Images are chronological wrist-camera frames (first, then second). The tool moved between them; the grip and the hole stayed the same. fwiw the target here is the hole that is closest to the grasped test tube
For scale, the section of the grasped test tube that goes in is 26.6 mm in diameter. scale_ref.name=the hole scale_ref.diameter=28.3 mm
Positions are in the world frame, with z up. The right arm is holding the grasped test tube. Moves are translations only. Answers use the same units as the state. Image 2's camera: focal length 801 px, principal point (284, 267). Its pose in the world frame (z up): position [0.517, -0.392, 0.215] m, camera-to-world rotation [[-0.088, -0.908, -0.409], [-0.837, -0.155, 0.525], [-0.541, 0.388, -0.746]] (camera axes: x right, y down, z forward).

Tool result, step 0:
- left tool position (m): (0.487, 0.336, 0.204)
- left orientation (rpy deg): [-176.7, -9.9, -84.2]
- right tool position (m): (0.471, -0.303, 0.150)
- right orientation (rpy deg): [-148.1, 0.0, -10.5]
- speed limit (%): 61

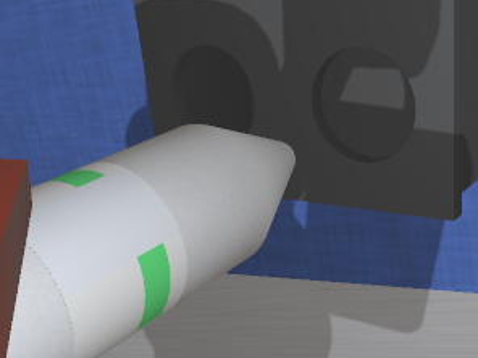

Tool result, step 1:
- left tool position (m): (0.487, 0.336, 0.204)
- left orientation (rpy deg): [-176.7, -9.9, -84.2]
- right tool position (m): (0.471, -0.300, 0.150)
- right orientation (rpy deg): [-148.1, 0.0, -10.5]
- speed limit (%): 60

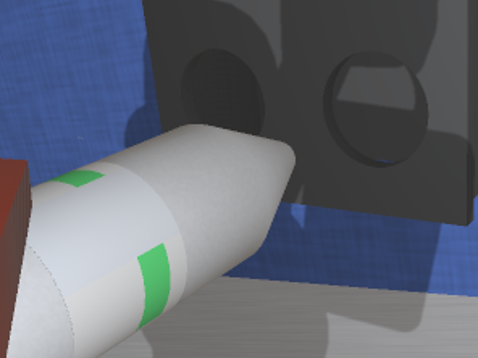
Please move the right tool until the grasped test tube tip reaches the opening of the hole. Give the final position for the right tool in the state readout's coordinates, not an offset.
(0.471, -0.301, 0.110)

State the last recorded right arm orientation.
[-148.1, 0.0, -10.5]

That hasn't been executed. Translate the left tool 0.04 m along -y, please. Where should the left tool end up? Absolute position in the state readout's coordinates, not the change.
(0.487, 0.296, 0.204)
